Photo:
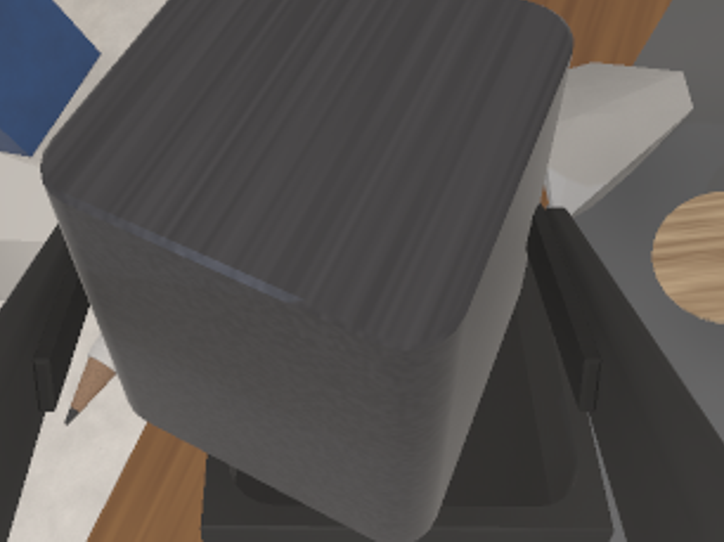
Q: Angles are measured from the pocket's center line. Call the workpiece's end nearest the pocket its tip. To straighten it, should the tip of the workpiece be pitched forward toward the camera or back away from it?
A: The tip should be pitched forward toward the camera.
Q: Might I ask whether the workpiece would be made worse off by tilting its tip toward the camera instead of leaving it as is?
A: No
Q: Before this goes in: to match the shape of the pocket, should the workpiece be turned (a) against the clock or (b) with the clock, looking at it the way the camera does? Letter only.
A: a
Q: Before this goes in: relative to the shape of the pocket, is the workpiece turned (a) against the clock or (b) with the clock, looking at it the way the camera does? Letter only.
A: b
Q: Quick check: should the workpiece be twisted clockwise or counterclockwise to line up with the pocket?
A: counterclockwise
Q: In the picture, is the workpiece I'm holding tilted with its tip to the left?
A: No
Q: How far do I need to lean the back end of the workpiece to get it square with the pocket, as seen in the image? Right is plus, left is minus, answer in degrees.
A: 2°
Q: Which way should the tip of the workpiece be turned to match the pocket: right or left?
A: Left
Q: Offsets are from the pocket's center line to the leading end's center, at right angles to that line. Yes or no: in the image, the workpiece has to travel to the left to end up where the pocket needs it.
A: No
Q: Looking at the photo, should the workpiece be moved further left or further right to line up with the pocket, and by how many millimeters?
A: Further right, 12 mm
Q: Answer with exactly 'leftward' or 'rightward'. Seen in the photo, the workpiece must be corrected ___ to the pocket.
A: rightward
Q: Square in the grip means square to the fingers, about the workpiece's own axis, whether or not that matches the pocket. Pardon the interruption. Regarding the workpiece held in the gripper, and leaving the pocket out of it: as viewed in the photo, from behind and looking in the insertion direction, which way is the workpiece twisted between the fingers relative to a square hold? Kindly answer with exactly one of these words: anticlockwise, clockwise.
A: clockwise
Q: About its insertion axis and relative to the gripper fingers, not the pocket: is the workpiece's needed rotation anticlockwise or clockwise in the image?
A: anticlockwise
